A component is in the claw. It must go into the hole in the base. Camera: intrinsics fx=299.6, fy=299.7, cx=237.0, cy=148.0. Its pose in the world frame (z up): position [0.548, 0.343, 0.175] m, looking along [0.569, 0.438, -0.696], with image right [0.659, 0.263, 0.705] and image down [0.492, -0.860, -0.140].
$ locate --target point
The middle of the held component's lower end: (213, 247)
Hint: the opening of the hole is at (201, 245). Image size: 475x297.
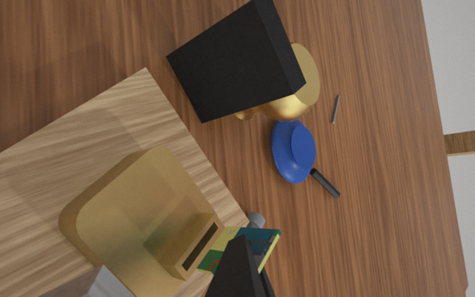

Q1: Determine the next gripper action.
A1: It's lined up and straight, so slide it straight in.

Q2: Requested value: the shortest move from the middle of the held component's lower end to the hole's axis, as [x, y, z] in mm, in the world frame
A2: [0.2, 0.4, 0.0]

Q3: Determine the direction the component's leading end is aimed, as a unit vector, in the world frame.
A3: [0.00, 0.00, -1.00]

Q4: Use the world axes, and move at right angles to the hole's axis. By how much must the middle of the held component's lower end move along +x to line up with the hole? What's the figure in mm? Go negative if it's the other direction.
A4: 0.2

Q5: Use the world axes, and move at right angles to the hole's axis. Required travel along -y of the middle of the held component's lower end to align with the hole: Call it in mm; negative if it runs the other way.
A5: -0.4
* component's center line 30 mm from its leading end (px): (263, 254)
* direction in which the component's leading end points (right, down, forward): [-0.70, 0.14, 0.70]
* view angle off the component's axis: 40.7°
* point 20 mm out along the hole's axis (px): (230, 249)
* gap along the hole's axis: 8.6 mm
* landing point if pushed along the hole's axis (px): (201, 245)
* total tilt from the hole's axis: 0.2°
